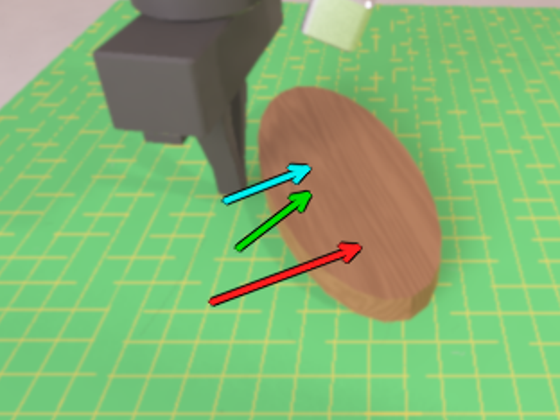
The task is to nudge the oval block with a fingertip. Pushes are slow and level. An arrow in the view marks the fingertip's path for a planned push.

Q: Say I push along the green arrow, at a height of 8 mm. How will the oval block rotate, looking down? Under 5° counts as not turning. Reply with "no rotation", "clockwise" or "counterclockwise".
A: no rotation
